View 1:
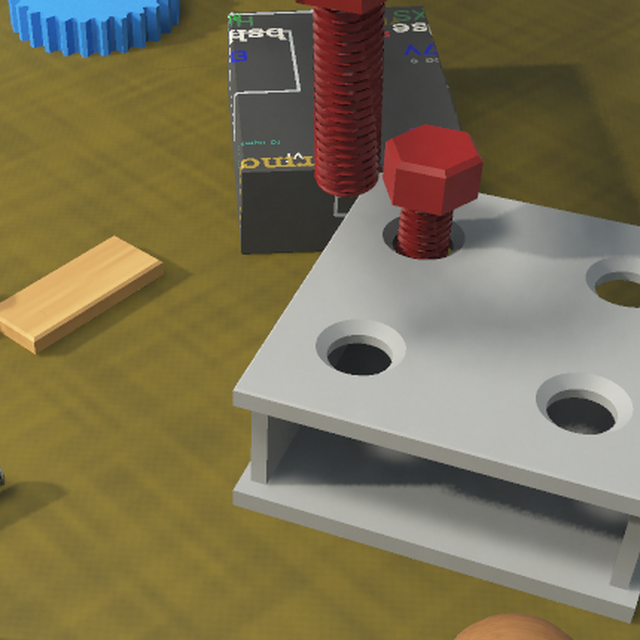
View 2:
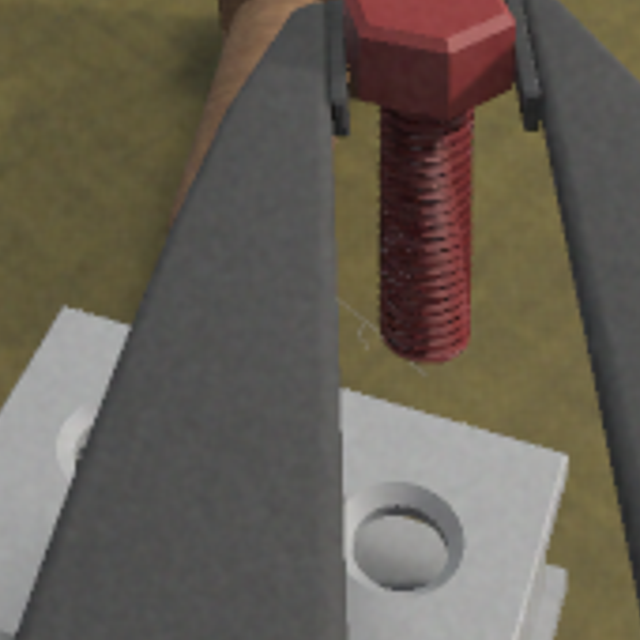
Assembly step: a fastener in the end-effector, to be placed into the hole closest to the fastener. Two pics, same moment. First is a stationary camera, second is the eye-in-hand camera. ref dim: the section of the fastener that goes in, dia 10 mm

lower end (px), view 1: (347, 177)
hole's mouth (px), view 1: (360, 346)
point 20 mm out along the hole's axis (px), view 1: (369, 248)
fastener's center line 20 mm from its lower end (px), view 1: (348, 64)
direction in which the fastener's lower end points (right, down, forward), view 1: [0.10, 0.57, 0.82]
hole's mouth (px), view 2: (398, 537)
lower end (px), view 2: (424, 335)
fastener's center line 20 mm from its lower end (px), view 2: (425, 184)
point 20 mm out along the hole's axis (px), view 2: (390, 428)
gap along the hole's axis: 34 mm
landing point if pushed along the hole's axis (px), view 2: (434, 527)
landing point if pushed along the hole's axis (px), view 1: (335, 351)
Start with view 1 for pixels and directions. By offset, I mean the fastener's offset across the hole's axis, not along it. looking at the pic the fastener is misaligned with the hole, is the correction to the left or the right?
to the right
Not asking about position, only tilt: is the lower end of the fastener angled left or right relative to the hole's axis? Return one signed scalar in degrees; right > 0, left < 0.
3
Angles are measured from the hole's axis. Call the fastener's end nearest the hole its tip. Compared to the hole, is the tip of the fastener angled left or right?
Right.
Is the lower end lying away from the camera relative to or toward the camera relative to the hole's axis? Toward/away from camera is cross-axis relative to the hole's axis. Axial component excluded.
toward
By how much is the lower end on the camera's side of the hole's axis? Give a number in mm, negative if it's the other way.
2
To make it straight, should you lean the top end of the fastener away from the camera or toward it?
away
